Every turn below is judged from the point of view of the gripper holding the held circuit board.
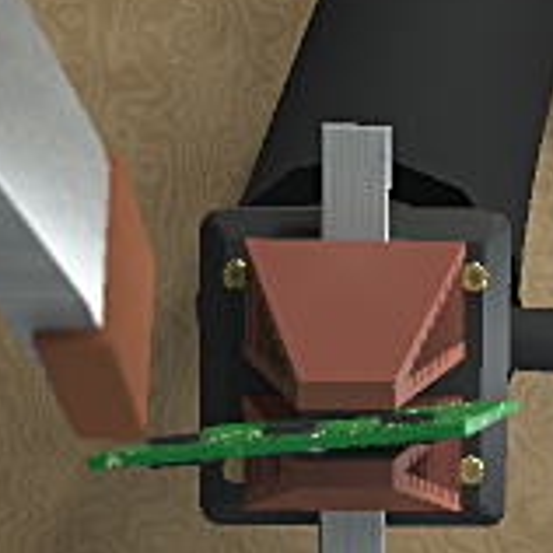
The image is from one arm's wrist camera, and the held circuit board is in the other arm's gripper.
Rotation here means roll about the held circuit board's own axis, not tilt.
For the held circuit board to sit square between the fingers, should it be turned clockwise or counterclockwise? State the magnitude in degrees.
counterclockwise, 7 degrees
